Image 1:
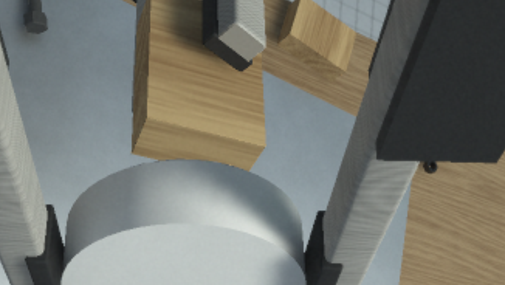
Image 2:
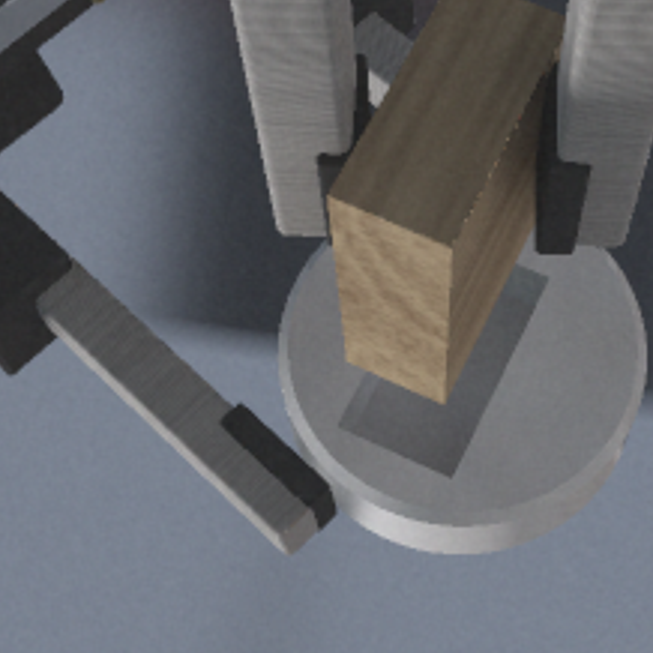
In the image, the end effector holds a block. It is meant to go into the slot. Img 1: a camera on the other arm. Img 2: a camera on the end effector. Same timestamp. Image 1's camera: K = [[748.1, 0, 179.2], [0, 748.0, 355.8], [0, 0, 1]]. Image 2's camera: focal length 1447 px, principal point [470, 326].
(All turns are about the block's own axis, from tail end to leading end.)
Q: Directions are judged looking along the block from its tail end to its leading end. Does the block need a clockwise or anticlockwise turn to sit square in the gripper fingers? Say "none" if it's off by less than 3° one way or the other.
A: Anticlockwise

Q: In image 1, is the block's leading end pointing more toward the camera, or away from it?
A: Toward
